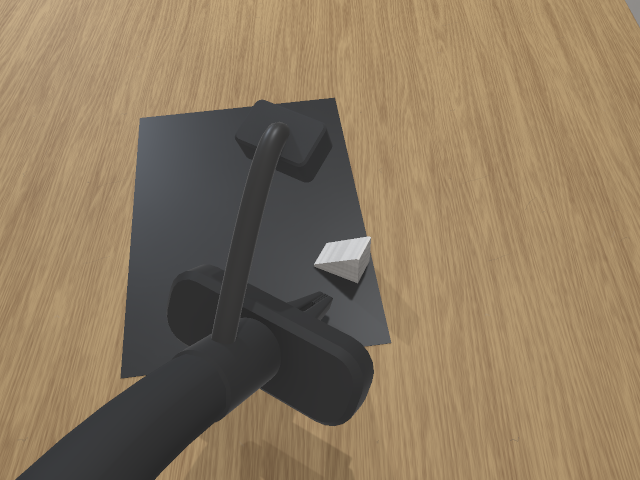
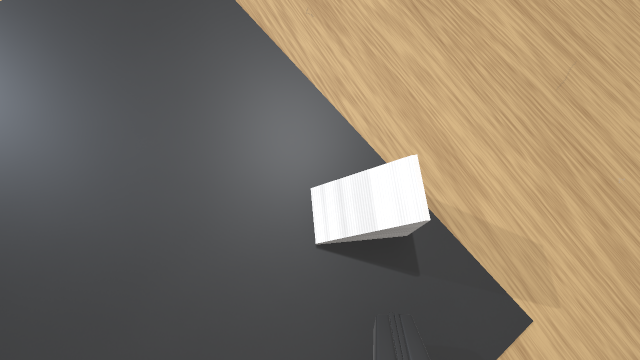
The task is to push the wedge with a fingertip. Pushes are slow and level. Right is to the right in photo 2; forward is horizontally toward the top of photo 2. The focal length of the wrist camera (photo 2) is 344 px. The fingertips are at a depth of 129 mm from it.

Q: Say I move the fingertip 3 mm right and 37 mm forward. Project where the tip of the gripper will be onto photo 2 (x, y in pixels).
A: (394, 223)

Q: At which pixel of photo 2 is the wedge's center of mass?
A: (374, 204)

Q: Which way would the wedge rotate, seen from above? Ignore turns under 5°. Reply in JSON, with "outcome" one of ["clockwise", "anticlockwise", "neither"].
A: {"outcome": "anticlockwise"}
